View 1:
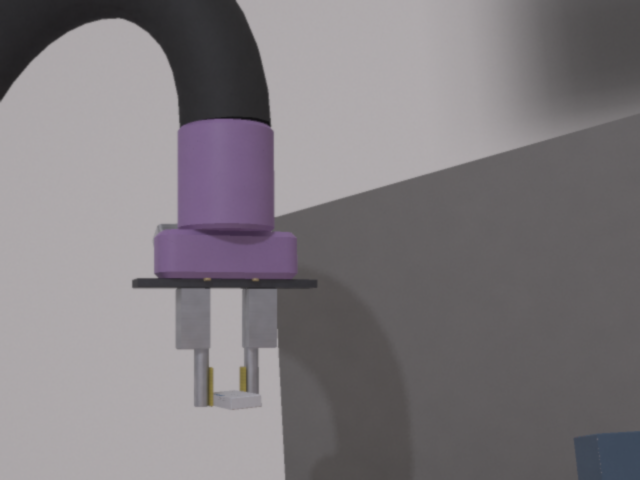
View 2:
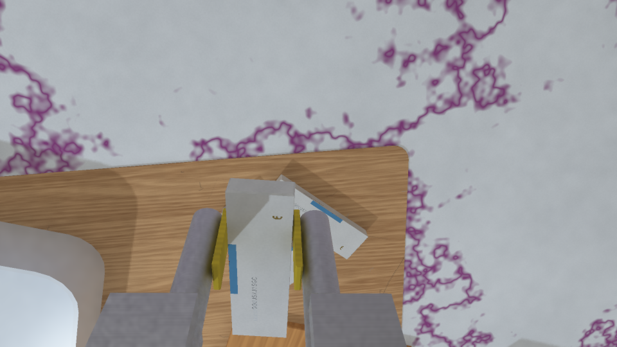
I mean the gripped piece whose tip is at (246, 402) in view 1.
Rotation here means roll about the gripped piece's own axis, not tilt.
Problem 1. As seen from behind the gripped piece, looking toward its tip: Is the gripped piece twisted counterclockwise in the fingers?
No
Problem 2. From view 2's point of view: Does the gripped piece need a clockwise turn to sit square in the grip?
No
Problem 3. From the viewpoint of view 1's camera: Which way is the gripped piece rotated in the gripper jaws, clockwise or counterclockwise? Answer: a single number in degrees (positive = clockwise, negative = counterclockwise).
-4
